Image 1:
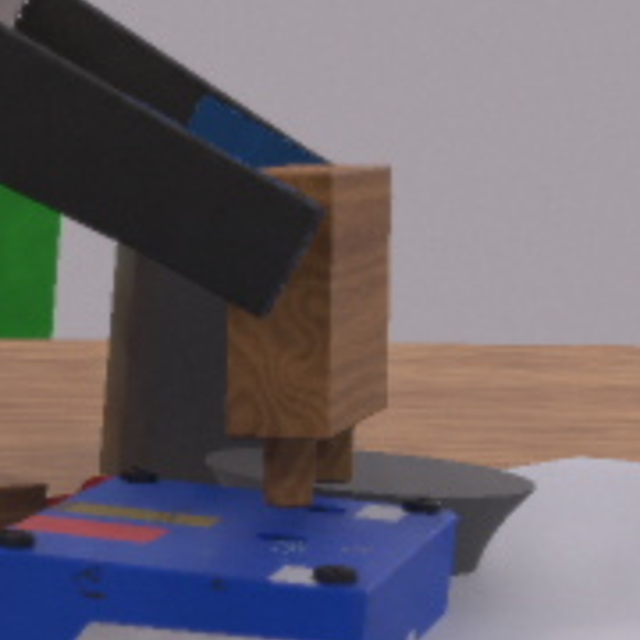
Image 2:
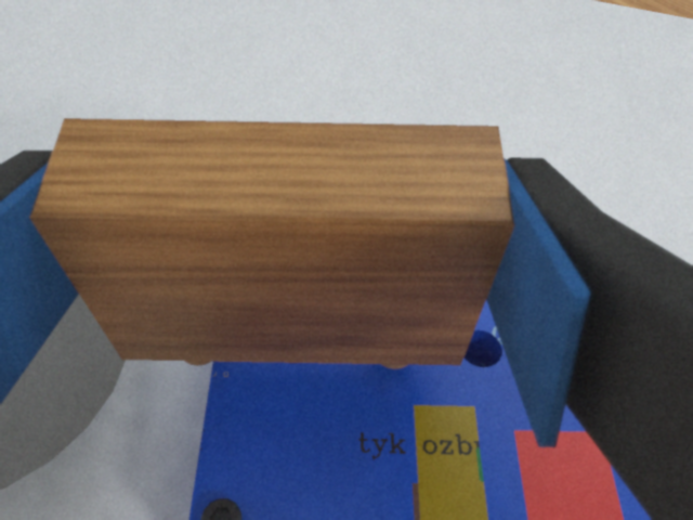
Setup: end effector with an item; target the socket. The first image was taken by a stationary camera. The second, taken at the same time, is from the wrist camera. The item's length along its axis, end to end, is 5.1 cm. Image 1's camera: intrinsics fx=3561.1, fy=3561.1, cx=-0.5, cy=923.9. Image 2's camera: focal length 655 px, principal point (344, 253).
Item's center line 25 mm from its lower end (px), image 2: (289, 278)
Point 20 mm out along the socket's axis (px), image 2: (396, 285)

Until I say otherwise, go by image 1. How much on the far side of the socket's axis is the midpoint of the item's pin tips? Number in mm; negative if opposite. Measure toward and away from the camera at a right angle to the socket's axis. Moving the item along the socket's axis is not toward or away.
+17

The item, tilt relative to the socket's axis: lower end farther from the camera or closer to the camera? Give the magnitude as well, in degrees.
1° closer

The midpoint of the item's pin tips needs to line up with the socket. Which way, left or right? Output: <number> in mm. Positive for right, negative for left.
-1
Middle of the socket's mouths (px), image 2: (387, 346)
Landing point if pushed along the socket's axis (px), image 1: (307, 508)
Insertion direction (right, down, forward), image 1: [-0.07, 0.96, 0.26]
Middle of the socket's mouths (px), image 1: (302, 523)

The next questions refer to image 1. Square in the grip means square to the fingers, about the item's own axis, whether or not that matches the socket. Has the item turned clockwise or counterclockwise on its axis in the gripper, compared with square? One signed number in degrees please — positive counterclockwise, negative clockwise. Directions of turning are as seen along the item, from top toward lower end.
0
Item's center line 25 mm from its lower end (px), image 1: (311, 335)

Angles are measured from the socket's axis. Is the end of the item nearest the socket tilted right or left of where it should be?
right

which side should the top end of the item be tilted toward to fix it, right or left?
right
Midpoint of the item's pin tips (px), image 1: (308, 493)
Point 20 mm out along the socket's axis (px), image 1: (314, 394)
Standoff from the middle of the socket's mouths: 2 mm
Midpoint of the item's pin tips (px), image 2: (297, 349)
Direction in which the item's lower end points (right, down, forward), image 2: [-0.01, 0.55, 0.83]
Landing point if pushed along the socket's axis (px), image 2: (297, 355)

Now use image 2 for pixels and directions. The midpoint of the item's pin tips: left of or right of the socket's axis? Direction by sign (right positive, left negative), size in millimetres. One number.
-17

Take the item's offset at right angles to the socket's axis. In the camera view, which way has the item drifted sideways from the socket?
To the left

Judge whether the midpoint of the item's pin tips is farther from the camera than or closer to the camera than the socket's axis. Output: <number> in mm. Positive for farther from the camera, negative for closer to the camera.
-3
